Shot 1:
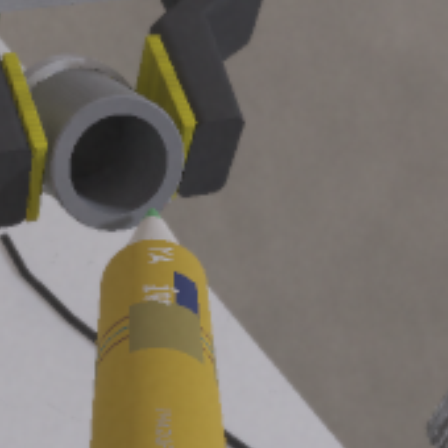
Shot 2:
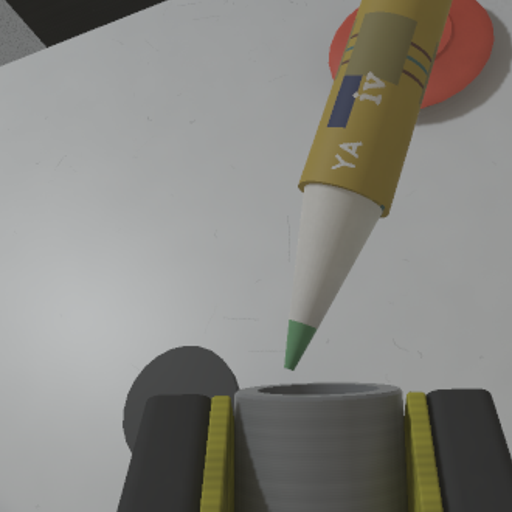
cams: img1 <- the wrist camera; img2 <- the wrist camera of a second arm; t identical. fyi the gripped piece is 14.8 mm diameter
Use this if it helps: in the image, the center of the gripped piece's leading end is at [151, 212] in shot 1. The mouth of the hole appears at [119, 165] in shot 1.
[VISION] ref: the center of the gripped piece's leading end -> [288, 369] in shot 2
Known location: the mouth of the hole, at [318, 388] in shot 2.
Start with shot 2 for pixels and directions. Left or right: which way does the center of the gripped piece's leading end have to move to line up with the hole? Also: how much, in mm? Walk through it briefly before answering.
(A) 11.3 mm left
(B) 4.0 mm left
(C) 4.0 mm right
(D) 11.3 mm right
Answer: Leading end at [288, 369], hole at [318, 388]
Gap along the axis ≈ 2.1 mm
Pushed straight in, it lands at [289, 384]
Its miss has a component of 29.3 px left
Scale that way ≈ 7.26 px/mm
Offset = 29.3 / 7.26 = 4.0 mm
So: C
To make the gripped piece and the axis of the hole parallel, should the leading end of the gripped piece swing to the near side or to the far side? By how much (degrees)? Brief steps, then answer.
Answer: If it were straight, the gripped piece would be seen about 87° from end-on
It's seen about 91° from end-on
Its rear end leans 91 - 87 = 4° to the far side, so its leading end points to the near side
So: far side, 4°
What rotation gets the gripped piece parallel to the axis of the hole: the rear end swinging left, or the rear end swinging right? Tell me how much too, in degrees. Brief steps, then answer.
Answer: Leading end at [288, 369]
50 mm back along its center line: [385, 69]
If it were straight, that would be at [284, 45]
The difference has a component of 100.8 px right
At about 6.12 px/mm, that's 100.8 / 6.12 = 16.5 mm
Its rear end leans asin(16.5 / 50) = 19° that way, so its leading end points left
So: left, 19°
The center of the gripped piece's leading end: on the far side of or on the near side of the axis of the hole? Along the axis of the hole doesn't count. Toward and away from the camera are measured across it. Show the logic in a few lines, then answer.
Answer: Shot 2: leading end at [288, 369], hole at [318, 388]
Shot 1: leading end at [151, 212], hole at [119, 165]
Let g be the gap along the axis, d the offset away from shot 2's camera, and s the offset to the right in shot 2
s ≈ -4.0 mm
In shot 2 it looks 2.8 mm out along the axis: 1.0 g + 0.08 d = 2.8
In shot 1 it looks 2.7 mm across the axis (down is positive): 0.69 d + 0.72 s = 2.7
Solving: g = 2.2 mm, d = 8.1 mm
So: far side
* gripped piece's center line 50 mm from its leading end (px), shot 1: [155, 375]
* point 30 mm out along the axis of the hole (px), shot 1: [188, 219]
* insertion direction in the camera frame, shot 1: [-0.34, -0.32, 0.89]
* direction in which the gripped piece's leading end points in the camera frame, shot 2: [-0.31, 0.90, -0.30]
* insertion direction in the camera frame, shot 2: [0.02, 0.97, -0.24]
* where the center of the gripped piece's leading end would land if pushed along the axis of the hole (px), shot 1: [147, 209]
